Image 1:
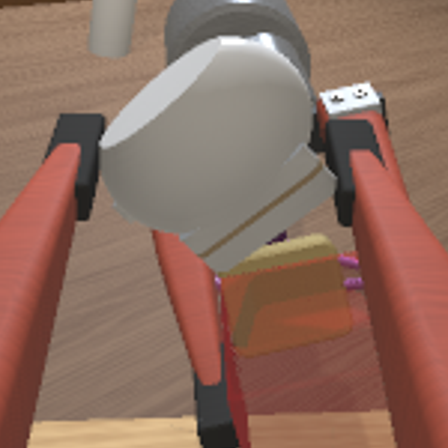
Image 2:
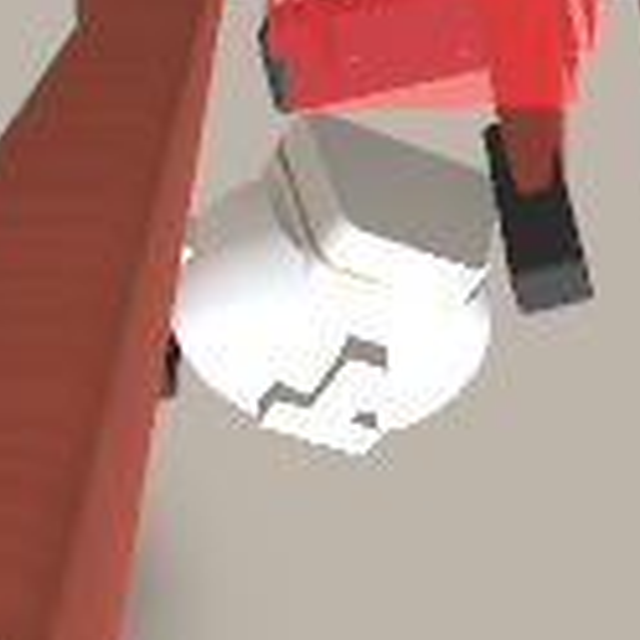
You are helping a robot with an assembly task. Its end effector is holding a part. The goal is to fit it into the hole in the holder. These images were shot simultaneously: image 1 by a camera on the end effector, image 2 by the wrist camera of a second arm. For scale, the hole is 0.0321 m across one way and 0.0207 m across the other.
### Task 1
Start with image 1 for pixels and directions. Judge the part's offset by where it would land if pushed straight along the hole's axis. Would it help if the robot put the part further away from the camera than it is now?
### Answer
No
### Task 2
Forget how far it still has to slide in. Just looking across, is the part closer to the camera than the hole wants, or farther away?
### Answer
farther away
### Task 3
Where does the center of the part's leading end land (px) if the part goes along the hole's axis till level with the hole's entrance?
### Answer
(289, 269)
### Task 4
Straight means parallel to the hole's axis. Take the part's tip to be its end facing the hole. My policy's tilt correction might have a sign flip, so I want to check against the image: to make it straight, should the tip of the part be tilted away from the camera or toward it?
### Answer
The tip should be tilted away from the camera.
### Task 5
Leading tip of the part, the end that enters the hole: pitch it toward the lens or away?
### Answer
Away
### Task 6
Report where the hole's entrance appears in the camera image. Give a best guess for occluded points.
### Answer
(307, 297)
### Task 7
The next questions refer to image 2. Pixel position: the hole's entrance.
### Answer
(426, 45)
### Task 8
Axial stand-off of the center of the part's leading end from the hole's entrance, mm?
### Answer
16.1 mm
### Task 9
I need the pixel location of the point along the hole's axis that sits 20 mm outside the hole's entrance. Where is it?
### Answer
(425, 160)
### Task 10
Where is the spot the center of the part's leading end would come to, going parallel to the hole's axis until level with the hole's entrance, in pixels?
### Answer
(410, 98)
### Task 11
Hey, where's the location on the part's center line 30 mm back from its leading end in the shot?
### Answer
(300, 342)
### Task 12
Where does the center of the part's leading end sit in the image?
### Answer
(410, 194)
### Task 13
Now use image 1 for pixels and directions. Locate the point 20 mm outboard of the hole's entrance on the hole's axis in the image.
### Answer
(290, 216)
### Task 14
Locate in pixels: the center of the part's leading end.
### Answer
(275, 206)
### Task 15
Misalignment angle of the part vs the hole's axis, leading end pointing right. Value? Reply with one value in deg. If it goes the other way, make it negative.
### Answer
30.0
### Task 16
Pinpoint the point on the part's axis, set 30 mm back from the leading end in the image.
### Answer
(174, 108)
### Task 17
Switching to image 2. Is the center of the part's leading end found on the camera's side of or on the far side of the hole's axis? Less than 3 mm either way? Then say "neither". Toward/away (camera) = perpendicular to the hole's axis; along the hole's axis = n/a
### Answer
Camera's side
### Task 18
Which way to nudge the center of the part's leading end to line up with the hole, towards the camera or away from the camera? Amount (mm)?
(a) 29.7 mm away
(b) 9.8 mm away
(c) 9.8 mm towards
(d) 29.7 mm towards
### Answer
b
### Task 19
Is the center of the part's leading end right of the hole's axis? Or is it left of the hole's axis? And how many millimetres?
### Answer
Left, 1.9 mm
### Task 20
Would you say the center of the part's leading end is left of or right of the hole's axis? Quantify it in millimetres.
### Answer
Left, 1.9 mm
